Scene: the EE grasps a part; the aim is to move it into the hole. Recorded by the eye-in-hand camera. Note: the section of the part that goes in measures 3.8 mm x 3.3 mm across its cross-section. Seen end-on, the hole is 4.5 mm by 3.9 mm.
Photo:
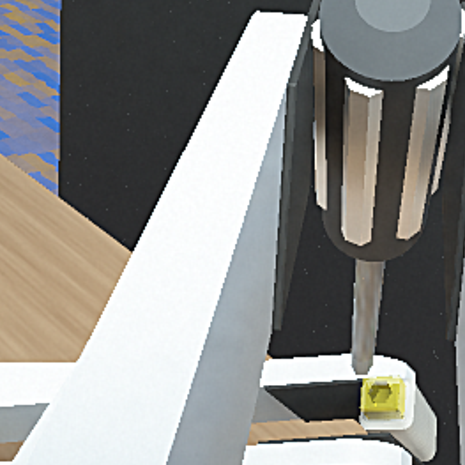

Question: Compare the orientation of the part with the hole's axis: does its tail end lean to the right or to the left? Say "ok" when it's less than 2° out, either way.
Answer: Right
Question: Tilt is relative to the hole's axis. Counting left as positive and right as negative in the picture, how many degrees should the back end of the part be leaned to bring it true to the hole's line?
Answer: 15.1°
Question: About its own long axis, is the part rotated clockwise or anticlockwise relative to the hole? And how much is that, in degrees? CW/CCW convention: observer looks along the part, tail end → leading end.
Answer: 4.4° anticlockwise
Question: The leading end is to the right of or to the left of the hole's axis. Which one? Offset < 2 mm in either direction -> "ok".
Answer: ok
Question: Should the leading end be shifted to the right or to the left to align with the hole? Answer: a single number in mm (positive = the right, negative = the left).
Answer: -0.1
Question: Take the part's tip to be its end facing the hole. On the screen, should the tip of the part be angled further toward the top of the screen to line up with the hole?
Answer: No
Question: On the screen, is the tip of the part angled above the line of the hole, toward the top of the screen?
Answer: Yes
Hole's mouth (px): (379, 392)
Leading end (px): (361, 365)
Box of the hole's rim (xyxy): [368, 380, 391, 403]
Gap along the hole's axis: 14.1 mm
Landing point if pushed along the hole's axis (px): (380, 392)
